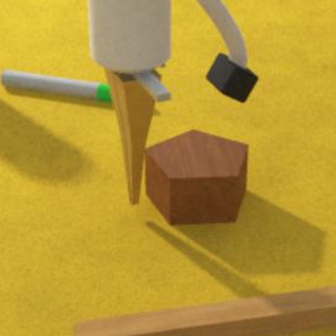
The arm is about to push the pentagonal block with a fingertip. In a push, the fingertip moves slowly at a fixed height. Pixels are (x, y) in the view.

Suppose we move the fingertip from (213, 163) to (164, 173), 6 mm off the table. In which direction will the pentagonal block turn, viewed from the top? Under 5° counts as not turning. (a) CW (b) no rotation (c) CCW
c
